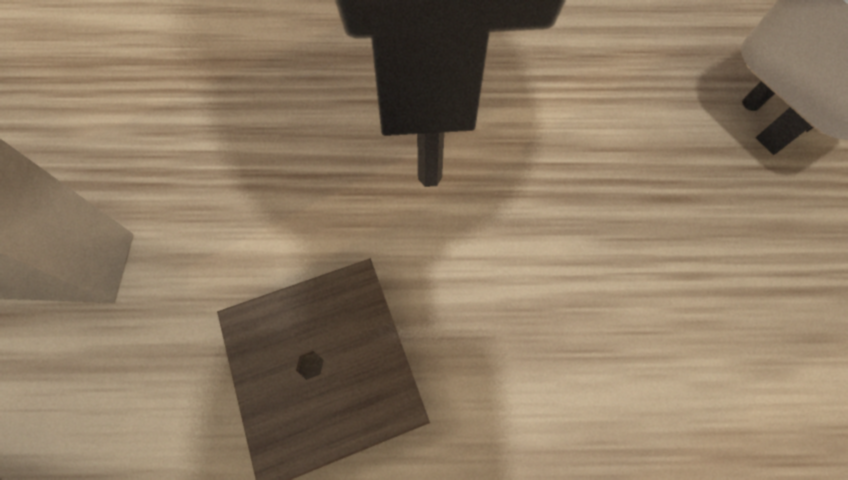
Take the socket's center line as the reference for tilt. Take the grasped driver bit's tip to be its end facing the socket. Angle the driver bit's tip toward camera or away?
away
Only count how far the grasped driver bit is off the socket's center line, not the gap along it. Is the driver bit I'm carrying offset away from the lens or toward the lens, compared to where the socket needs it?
It's offset away from the lens.
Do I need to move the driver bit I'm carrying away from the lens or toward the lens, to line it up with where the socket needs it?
I need to move it toward the lens.
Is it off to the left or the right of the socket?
right
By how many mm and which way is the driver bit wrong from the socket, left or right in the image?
33 mm right
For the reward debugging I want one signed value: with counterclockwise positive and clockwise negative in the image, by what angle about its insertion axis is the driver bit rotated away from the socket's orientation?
-16°
